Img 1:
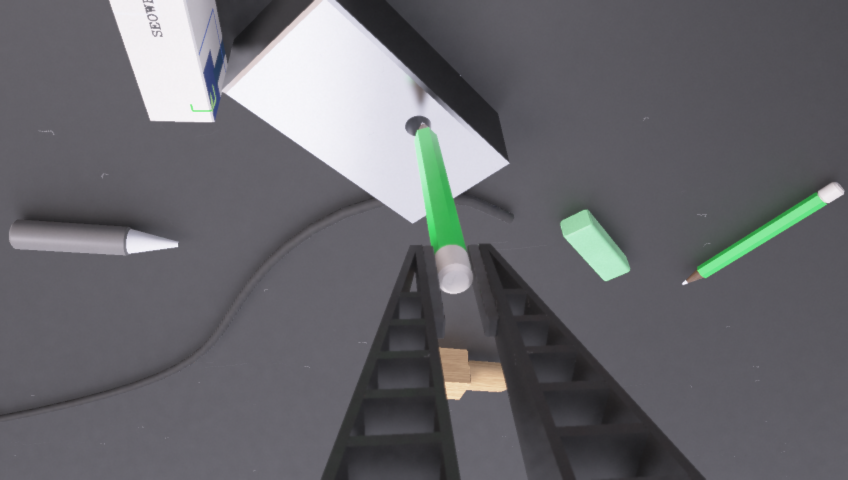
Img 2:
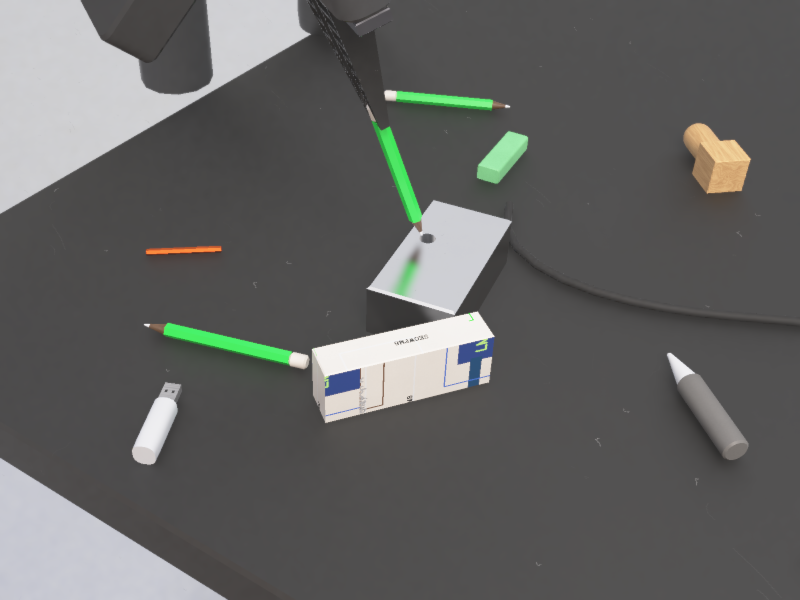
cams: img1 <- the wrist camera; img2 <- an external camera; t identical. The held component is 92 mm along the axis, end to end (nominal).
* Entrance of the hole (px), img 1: [418, 126]
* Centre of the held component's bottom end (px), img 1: [422, 123]
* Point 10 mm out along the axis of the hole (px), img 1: [420, 145]
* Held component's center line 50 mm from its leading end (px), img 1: [436, 189]
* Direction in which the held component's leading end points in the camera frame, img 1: [-0.07, -0.52, 0.85]
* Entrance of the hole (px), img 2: [427, 238]
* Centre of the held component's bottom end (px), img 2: [421, 235]
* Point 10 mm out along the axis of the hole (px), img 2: [428, 223]
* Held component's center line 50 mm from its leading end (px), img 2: [396, 167]
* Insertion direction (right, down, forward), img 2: [-0.03, 0.77, 0.63]
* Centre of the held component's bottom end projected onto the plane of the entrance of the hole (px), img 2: [421, 238]
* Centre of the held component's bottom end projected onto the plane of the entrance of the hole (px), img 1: [422, 119]

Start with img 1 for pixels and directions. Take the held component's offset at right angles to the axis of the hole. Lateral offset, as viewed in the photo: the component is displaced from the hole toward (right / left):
Right

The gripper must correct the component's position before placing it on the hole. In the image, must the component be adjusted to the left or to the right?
To the left

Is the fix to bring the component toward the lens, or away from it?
Away from the lens, 3 mm.

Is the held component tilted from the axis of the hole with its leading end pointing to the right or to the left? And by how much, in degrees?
Left, 2°

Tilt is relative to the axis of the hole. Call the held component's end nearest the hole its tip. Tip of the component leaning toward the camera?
No

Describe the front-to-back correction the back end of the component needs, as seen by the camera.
Leaning away from the camera
